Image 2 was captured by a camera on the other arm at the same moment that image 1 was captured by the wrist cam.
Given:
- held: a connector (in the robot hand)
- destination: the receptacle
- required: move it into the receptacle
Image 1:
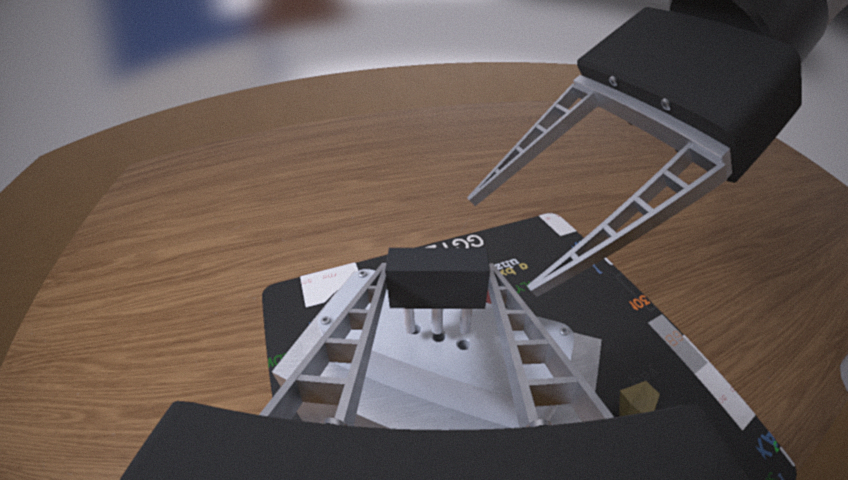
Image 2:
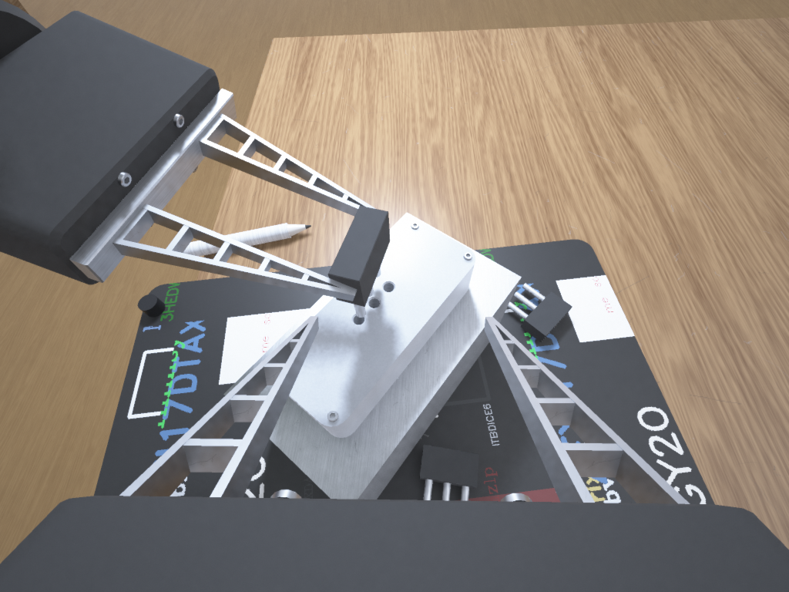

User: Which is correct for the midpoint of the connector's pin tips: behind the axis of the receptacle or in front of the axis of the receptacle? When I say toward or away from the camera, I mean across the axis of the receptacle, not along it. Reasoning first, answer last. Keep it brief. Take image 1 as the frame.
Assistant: Image 1: leading end at (437, 329), receptacle at (439, 336)
Image 2: leading end at (369, 292), receptacle at (374, 302)
Let g be the gap along the axis, d the offset away from image 1's camera, and s the offset to the right in image 1
s ≈ -0.8 mm
In image 1 it looks 2.8 mm out along the axis: 0.61 g + 0.79 d = 2.8
In image 2 it looks 5.3 mm out along the axis: 0.5 g - 0.39 d - 0.77 s = 5.3
Solving: g = 7.6 mm, d = -2.3 mm
Answer: in front

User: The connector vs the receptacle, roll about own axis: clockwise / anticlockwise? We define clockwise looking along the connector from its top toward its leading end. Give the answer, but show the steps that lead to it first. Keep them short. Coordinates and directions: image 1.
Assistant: Across its leading end, its midline runs from (404, 329) to (469, 329)
Matched to the receptacle, that would run from (407, 320) to (467, 339)
So it's rolled about 22° anticlockwise
Answer: anticlockwise

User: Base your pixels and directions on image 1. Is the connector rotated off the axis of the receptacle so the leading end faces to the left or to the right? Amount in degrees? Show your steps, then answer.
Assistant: Leading end at (437, 329)
30 mm back along its center line: (437, 280)
If it were straight, that would be at (437, 280)
The difference has a component of 0.0 px to the right
At about 2.63 px/mm, that's 0.0 / 2.63 = 0.0 mm
Its top leans asin(0.0 / 30) = 0° that way
Answer: 0 degrees

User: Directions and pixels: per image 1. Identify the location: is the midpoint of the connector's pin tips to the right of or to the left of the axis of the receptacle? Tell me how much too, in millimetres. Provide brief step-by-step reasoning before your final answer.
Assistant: Leading end at (437, 329), receptacle at (439, 336)
Gap along the axis ≈ 7.5 mm
Pushed straight in, it lands at (437, 340)
Its miss has a component of 1.9 px to the left
Scale that way ≈ 2.21 px/mm
Offset = 1.9 / 2.21 = 0.9 mm
Answer: 0.9 mm left
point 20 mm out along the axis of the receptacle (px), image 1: (439, 307)
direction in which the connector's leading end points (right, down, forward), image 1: [0.01, 0.79, 0.62]
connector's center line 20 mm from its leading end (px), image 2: (364, 270)
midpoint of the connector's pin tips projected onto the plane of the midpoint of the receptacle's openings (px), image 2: (370, 300)
